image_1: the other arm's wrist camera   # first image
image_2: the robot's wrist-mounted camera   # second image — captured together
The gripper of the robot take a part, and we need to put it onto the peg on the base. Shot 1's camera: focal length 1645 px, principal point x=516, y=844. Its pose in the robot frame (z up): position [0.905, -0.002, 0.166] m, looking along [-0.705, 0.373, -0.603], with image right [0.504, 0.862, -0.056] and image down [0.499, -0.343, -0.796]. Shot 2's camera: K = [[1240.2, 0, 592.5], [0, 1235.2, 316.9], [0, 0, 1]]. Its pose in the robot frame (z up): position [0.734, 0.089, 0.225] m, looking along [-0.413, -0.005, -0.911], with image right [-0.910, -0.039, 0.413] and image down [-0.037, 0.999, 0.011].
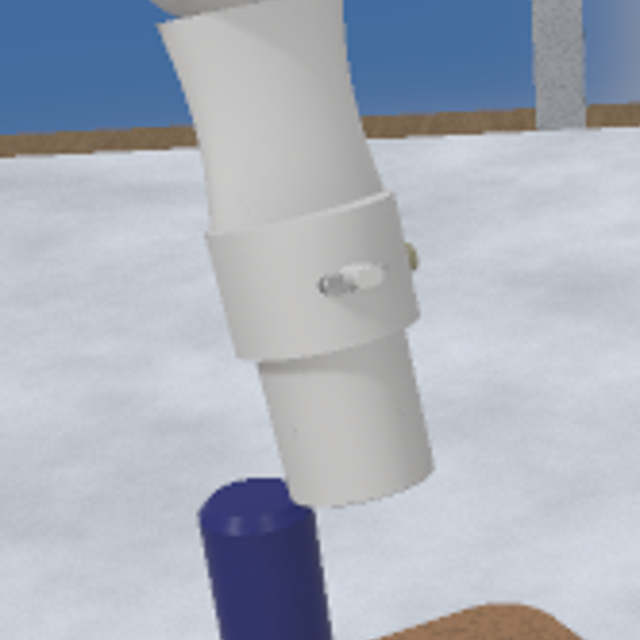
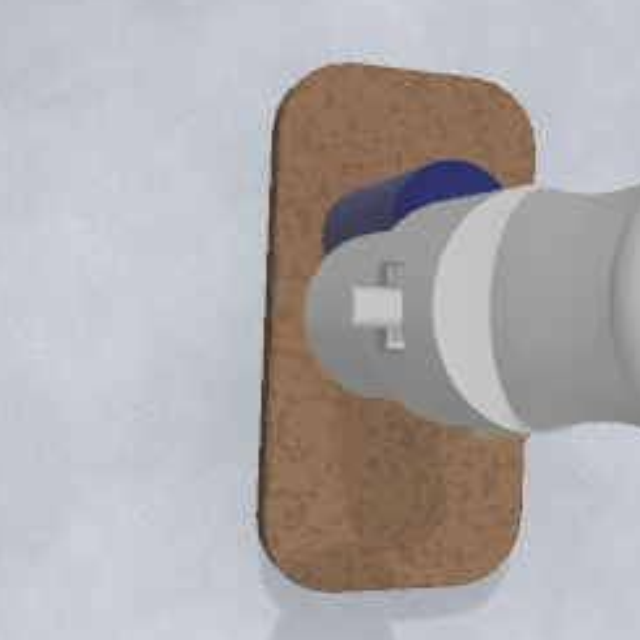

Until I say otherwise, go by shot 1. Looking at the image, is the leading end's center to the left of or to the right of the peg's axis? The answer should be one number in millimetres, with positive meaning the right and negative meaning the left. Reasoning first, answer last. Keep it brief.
Leading end at x=363, y=483, peg at x=253, y=496
Gap along the axis ≈ 2.6 mm
Pushed straight on, it lands at x=365, y=498
Its miss has a component of 110.0 px to the right
Scale that way ≈ 6.56 px/mm
Offset = 110.0 / 6.56 = 16.8 mm
Answer: 16.8

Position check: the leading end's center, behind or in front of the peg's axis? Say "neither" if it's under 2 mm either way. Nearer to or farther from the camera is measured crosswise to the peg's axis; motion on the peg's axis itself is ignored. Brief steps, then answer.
Shot 1: leading end at x=363, y=483, peg at x=253, y=496
Shot 2: leading end at x=381, y=315, peg at x=458, y=221
Let g be the gap along the axis, d the offset away from shot 1's camera, and s the offset to the right in shot 1
s ≈ 16.8 mm
In shot 1 it looks -0.2 mm out along the axis: 0.91 g + 0.41 d - 0.01 s = -0.2
In shot 2 it looks -12.6 mm out along the axis: 0.32 g + 0.78 d - 0.55 s = -12.6
Solving: g = 2.3 mm, d = -5.3 mm
Answer: in front

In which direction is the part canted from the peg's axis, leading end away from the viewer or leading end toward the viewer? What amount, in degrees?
10° toward

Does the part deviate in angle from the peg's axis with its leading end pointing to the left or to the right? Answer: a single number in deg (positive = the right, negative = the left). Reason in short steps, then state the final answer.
Leading end at x=363, y=483
50 mm back along its center line: x=280, y=130
If it were straight, that would be at x=321, y=134
The difference has a component of 38.4 px to the left
At about 7.41 px/mm, that's 38.4 / 7.41 = 5.2 mm
Its rear end leans asin(5.2 / 50) = 6° that way, so its leading end points to the right
Answer: 6
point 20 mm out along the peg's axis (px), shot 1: x=233, y=371
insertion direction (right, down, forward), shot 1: [0.06, 0.80, 0.60]
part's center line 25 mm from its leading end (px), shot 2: x=475, y=312
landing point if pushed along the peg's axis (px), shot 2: x=376, y=315

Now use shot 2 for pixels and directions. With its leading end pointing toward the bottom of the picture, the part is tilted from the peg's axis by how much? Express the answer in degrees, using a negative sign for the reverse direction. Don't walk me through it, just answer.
0

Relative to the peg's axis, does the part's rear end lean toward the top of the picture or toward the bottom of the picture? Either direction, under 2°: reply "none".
none

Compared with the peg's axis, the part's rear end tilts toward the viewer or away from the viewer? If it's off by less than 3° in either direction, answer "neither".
away

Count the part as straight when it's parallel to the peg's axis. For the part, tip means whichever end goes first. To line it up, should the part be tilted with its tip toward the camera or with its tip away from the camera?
Tilt it 12° with its tip away from the camera.

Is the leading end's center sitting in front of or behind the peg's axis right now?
in front

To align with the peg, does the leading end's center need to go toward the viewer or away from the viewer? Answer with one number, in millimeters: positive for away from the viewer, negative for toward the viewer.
13.0
